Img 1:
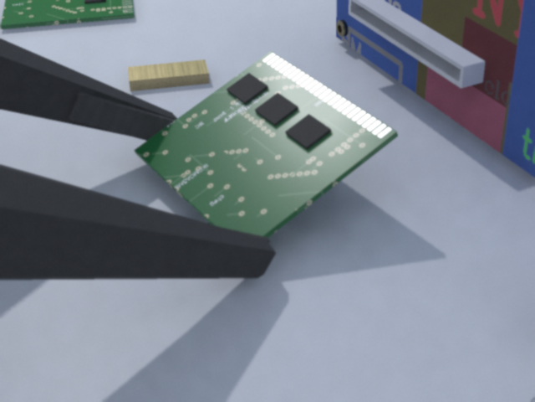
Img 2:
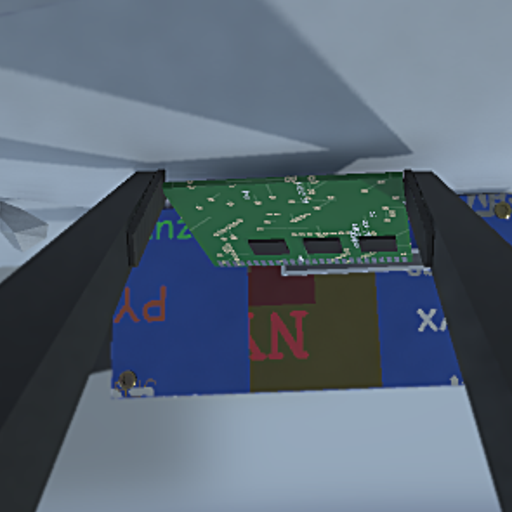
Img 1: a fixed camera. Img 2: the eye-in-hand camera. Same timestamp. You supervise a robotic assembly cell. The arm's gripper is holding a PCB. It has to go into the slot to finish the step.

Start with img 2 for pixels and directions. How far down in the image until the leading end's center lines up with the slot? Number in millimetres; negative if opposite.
-1.1
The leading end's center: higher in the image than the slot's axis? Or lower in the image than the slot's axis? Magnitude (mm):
1.1 mm lower
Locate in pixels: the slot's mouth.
[373, 261]
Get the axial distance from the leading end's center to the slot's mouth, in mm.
34.6
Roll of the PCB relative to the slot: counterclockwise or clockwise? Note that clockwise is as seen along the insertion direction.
Clockwise
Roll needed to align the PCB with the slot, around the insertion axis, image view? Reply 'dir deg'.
ccw 2
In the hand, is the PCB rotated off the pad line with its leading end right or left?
Right
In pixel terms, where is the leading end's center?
[311, 261]
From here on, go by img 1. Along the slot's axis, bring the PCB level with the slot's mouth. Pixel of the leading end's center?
[438, 61]
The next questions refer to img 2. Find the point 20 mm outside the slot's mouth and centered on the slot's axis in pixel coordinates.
[377, 259]
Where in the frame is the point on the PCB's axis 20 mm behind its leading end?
[299, 231]
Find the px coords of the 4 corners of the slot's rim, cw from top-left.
[284, 258], [462, 251], [464, 263], [285, 271]
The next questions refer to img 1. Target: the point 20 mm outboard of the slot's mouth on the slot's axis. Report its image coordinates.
[341, 52]
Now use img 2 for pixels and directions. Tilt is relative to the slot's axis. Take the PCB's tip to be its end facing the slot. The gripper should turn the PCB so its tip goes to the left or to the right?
So the tip goes to the left.
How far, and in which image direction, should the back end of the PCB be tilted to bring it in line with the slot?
7° to the right
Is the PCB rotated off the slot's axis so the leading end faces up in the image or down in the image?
Down
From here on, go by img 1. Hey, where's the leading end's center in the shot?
[330, 90]
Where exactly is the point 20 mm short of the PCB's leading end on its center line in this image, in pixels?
[271, 134]
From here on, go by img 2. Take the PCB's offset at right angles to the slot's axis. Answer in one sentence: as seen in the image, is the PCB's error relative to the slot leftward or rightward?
Its error is leftward.
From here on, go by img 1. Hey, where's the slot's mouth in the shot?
[401, 38]
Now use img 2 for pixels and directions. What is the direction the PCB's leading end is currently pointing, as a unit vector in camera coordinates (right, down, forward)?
[0.16, 0.57, 0.81]
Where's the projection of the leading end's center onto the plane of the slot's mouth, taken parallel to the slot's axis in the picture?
[315, 264]
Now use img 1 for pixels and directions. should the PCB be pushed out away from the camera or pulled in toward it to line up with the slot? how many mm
pushed out away from the camera, 16.4 mm
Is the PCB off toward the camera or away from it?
toward
